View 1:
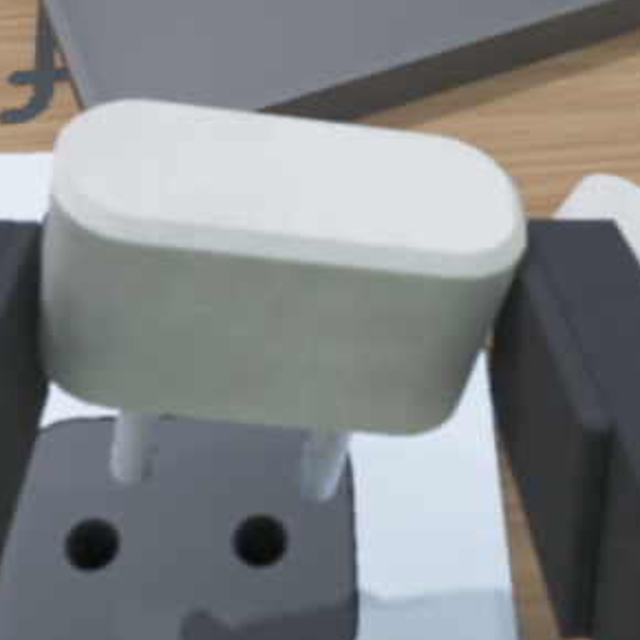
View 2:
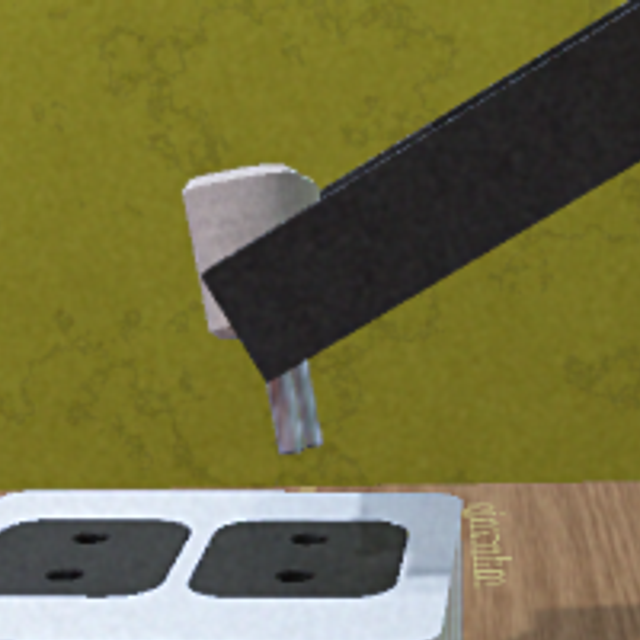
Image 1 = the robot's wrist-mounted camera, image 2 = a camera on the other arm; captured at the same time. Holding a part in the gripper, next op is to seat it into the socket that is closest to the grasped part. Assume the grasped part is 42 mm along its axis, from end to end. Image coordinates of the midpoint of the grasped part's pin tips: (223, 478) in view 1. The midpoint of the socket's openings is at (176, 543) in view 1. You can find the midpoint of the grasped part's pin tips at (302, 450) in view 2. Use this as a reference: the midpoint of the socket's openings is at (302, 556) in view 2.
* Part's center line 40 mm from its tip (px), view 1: (290, 195)
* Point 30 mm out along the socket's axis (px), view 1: (143, 414)
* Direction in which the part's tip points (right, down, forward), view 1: [-0.16, 0.74, 0.65]
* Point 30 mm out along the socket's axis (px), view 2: (293, 371)
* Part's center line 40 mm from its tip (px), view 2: (254, 196)
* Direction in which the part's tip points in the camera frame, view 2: [0.17, 0.97, 0.18]
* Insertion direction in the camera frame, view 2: [0.01, 0.92, 0.40]
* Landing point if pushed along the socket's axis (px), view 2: (306, 544)
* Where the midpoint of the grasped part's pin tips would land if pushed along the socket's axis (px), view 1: (234, 540)

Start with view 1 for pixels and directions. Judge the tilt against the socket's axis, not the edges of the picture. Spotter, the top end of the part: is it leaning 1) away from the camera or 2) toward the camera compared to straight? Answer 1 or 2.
1

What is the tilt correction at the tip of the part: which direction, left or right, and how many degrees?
Right, 14°

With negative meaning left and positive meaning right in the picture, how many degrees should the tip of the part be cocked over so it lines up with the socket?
14°

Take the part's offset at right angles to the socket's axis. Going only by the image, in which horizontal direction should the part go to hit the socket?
Leftward

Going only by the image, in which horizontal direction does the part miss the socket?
Rightward
